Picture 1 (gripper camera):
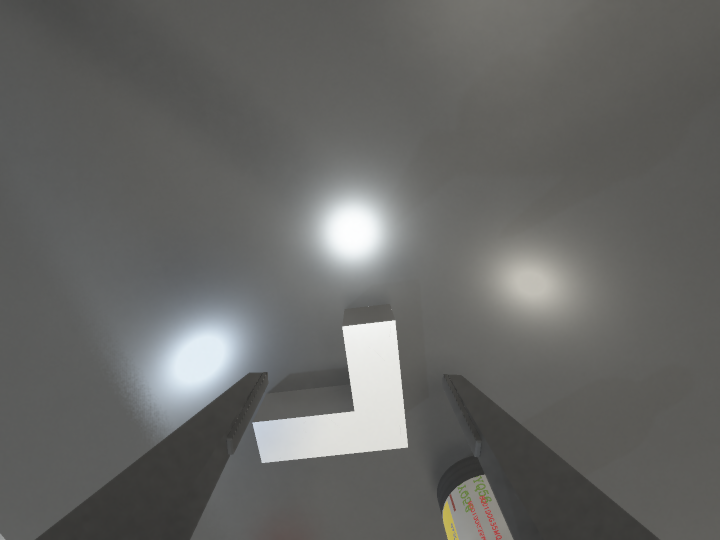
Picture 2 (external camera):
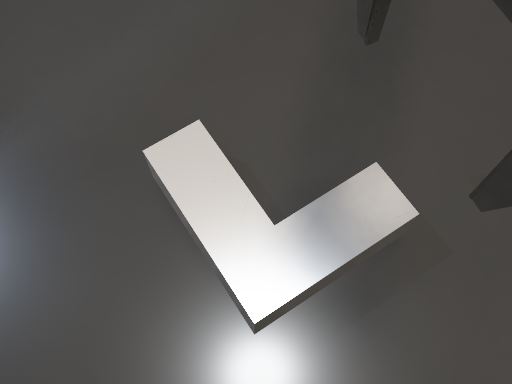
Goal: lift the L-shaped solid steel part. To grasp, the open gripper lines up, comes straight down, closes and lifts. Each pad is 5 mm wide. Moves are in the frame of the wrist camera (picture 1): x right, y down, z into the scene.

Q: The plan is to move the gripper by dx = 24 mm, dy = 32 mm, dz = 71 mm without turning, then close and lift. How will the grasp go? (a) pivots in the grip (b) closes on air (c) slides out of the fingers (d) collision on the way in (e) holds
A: e

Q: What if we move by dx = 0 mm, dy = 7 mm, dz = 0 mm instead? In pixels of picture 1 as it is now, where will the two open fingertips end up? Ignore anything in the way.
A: (268, 396) and (442, 398)

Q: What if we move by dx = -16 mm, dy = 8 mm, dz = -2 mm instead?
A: (221, 402) and (398, 404)

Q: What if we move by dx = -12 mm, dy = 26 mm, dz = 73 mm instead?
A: (286, 376) and (389, 377)

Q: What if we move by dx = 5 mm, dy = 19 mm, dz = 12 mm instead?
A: (289, 413) and (446, 415)
